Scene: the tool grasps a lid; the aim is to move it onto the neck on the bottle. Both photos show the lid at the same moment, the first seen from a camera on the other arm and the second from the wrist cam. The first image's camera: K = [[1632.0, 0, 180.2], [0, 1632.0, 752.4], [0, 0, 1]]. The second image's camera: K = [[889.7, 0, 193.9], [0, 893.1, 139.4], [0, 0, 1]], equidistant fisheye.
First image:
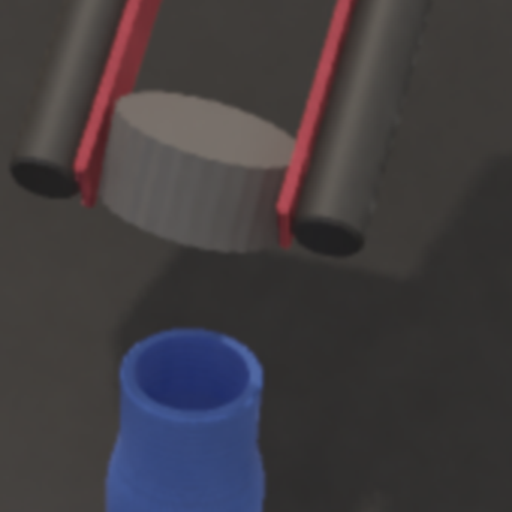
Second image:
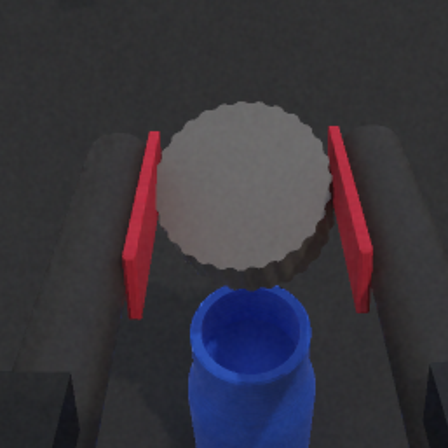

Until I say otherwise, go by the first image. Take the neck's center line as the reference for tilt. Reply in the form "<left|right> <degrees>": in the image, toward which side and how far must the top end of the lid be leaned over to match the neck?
left 11.5

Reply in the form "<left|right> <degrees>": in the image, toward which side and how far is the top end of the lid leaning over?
right 11.5

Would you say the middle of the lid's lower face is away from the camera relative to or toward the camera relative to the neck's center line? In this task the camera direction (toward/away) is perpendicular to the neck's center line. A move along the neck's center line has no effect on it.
Toward

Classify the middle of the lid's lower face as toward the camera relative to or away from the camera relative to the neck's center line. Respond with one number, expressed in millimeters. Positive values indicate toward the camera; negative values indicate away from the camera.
3.7

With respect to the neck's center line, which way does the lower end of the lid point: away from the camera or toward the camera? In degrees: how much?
15.3° toward

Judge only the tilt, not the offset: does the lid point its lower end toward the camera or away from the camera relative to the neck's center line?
Toward
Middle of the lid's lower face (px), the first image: (189, 211)
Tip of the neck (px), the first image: (191, 372)
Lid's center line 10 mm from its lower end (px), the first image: (206, 144)
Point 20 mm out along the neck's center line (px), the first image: (197, 270)
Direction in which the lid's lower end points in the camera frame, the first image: [-0.24, 0.77, 0.59]
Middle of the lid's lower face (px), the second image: (251, 209)
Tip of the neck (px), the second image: (250, 330)
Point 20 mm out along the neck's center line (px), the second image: (249, 273)
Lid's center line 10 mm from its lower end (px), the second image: (243, 188)
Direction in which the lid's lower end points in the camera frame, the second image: [0.19, 0.41, 0.89]
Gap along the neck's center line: 32.8 mm
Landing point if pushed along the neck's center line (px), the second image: (253, 312)
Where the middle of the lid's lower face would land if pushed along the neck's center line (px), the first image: (180, 386)

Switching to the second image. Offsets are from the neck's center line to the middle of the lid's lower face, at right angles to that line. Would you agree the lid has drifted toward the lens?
No

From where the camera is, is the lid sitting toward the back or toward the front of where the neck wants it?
back
